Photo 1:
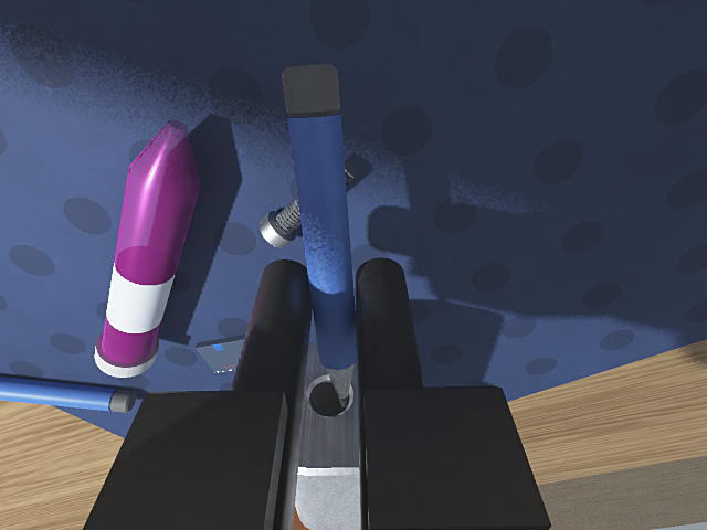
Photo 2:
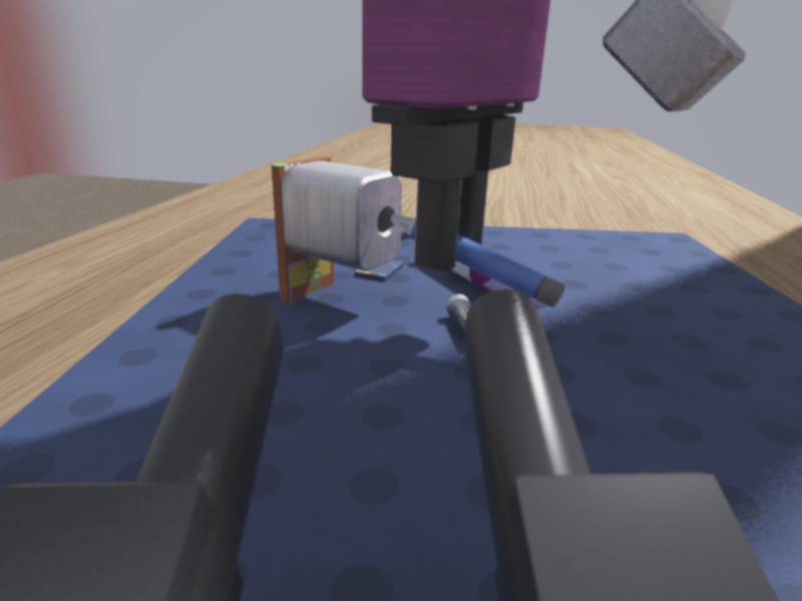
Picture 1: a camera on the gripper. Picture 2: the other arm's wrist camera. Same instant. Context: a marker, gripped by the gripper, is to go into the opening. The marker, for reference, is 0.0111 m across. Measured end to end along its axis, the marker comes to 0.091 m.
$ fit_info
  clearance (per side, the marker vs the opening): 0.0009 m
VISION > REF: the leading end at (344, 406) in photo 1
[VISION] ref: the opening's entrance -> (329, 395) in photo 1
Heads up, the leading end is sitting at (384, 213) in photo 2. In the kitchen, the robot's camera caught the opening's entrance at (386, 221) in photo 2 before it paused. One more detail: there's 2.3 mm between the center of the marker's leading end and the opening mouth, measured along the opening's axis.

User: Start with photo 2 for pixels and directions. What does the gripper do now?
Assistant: Swing the marker's tail end 12.5° up in the image and 7.2° towards the camera, pivoting on its leading end. Shift the marker 3.5 mm down in the image and 6.0 mm away from the camera. Then slide it straight in.
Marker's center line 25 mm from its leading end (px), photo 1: (337, 338)
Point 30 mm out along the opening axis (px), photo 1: (323, 332)
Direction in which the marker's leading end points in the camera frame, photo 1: [0.07, 0.90, 0.43]
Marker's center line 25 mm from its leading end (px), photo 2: (428, 234)
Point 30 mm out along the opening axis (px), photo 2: (438, 231)
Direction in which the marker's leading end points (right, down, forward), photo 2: [-0.82, -0.44, 0.37]
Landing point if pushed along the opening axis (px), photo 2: (380, 212)
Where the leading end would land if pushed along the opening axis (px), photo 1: (344, 410)

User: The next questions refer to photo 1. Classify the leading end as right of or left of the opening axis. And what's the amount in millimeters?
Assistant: 4.2 mm right

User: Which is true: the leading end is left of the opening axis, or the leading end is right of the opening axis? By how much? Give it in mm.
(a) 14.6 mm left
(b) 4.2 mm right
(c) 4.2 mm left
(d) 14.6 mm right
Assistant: b
